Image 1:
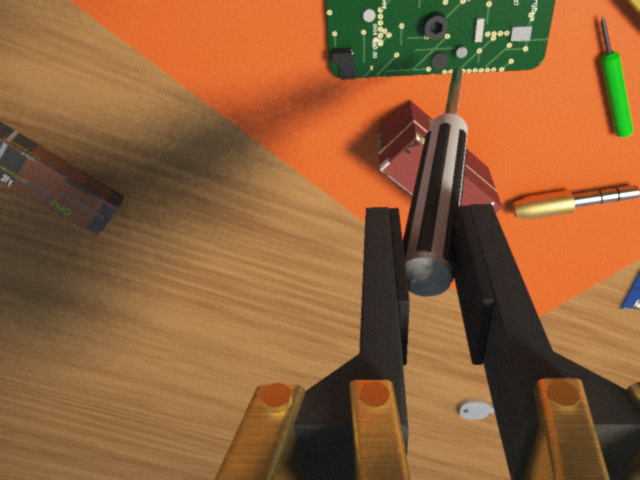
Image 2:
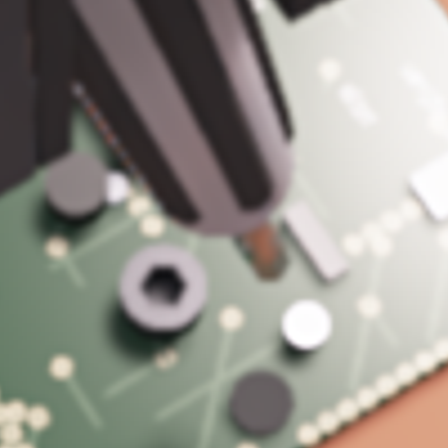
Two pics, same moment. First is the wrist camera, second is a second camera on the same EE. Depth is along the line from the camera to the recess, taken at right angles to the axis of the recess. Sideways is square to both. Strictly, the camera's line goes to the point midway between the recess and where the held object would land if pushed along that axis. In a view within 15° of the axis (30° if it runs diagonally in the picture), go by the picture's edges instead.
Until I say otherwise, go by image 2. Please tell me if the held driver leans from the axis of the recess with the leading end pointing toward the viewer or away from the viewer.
away

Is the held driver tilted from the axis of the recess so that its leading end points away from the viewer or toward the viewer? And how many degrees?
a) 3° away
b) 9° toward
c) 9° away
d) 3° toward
c

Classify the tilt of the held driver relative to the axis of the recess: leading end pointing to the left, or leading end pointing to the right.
right

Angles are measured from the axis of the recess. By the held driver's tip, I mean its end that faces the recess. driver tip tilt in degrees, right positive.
8

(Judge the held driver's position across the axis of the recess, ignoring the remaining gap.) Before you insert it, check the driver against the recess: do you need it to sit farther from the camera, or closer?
Farther

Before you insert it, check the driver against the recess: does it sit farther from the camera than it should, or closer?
Closer
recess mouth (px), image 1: (436, 28)
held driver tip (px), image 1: (457, 72)
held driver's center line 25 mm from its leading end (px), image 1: (452, 103)
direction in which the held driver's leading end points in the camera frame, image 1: [0.25, -0.63, 0.74]
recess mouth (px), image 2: (163, 286)
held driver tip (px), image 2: (269, 263)
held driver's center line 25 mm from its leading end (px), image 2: (243, 210)
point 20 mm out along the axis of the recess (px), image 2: (171, 226)
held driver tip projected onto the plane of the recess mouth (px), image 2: (252, 327)
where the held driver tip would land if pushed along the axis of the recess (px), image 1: (449, 49)

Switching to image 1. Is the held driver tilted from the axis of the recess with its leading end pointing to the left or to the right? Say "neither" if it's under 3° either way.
right

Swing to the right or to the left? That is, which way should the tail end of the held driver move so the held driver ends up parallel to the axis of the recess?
right

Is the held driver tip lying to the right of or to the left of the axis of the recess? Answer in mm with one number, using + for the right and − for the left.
1.7

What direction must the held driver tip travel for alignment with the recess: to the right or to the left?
left
